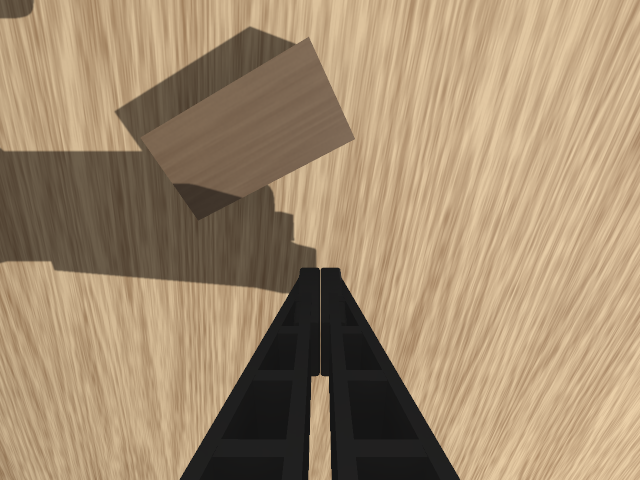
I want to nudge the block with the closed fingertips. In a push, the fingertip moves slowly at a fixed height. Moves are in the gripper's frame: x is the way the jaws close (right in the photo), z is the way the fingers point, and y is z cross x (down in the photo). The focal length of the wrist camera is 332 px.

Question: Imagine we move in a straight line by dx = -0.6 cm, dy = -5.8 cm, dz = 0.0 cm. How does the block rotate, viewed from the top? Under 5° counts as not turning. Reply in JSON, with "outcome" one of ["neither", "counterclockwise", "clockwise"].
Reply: {"outcome": "counterclockwise"}

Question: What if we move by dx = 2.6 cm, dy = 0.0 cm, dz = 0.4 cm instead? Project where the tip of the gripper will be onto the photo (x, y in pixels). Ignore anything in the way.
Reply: (391, 285)

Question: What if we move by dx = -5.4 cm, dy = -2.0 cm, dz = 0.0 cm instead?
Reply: (156, 238)

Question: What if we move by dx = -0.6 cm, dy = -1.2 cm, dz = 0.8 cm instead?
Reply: (304, 251)

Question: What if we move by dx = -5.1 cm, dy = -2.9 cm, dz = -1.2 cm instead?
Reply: (143, 228)

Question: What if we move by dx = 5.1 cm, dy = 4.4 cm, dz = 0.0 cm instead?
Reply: (445, 383)

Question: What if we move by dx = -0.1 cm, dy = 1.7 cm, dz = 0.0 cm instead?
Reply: (316, 329)
